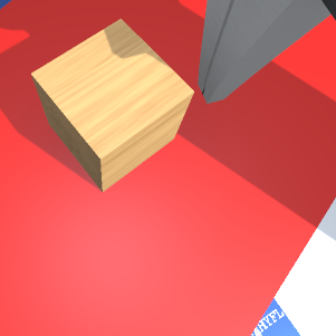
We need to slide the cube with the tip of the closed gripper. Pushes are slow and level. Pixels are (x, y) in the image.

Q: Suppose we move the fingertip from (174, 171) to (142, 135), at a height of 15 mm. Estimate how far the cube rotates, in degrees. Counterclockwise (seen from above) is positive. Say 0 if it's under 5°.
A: 10
